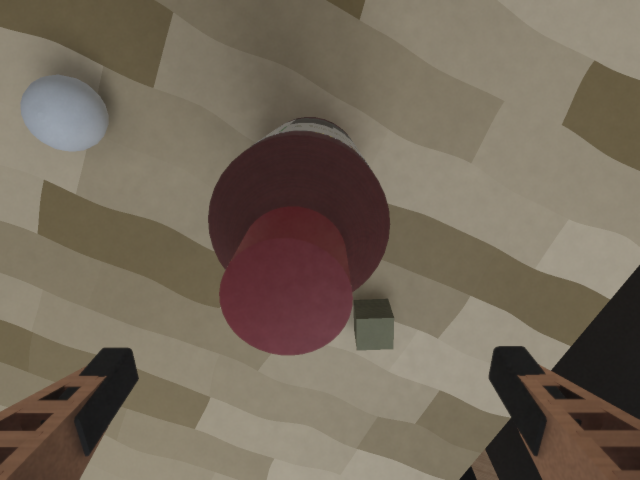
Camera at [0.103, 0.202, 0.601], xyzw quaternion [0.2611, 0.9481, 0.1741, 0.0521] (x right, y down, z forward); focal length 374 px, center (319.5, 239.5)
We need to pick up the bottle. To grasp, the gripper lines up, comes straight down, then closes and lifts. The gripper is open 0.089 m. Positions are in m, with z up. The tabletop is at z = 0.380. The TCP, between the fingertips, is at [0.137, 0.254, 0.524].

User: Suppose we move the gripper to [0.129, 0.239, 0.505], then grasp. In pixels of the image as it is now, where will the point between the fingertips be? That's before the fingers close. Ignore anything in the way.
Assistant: [310, 270]

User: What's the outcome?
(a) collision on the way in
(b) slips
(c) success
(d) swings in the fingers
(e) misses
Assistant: c
